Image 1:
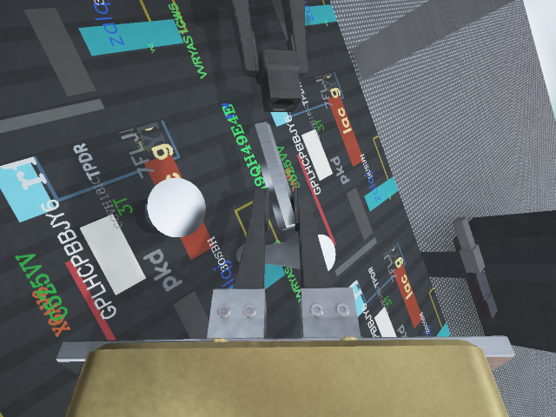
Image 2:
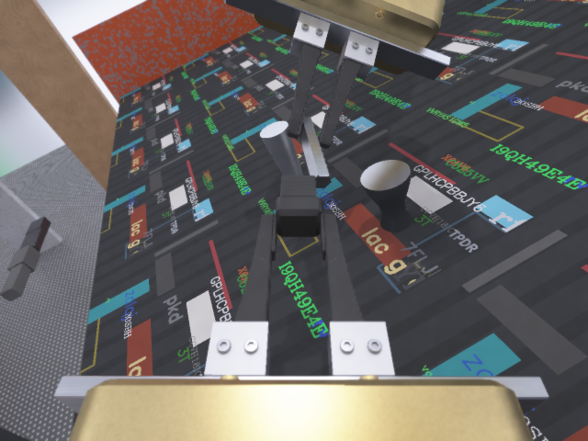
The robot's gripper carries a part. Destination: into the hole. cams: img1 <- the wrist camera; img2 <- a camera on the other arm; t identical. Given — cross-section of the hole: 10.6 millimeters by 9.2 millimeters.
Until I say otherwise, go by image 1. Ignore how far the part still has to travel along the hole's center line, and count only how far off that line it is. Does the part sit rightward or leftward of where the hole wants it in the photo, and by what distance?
Leftward, 12 mm
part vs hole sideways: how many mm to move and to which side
12 mm, right
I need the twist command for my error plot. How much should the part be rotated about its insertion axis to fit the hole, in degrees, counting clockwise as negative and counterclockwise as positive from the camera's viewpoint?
-10°
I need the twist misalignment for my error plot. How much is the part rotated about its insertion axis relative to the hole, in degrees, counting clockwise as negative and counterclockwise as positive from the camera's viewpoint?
10°
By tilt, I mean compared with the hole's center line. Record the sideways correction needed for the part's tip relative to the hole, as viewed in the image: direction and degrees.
Right, 9°
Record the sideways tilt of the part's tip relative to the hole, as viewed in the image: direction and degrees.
Left, 9°
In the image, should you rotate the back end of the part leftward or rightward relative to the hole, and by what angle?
Leftward, 9°
